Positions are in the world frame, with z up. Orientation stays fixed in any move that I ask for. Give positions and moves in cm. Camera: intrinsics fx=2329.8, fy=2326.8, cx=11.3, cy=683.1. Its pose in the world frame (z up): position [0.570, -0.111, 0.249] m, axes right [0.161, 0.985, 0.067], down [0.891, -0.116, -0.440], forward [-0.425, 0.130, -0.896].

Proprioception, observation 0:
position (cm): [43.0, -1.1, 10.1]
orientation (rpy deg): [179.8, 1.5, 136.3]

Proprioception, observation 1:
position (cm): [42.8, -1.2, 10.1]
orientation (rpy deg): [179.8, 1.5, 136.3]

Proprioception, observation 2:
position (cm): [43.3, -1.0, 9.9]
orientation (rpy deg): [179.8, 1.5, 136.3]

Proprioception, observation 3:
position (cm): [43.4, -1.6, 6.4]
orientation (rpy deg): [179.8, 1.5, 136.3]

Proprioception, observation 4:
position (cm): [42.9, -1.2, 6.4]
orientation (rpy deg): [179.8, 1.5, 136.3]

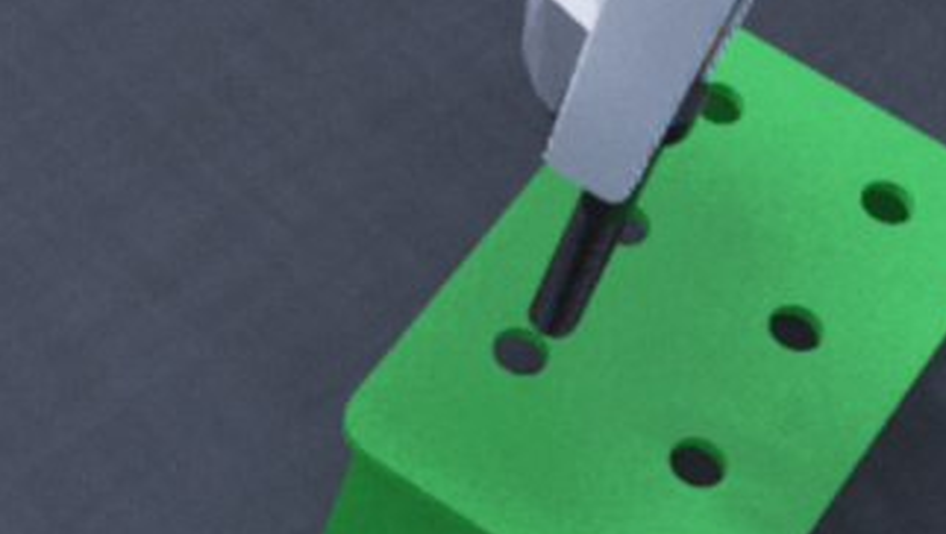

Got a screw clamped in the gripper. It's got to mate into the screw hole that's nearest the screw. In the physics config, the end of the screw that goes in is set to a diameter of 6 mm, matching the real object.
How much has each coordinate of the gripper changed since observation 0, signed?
[-0.1, -0.1, -3.7]
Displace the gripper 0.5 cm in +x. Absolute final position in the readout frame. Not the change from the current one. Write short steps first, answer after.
Now at [42.9, -1.2, 6.4]
Move by [0.5, 0.0, 0.0]
x: 42.9 + 0.5 = 43.4
y: -1.2 + 0.0 = -1.2
z: 6.4 + 0.0 = 6.4
=> [43.4, -1.2, 6.4]
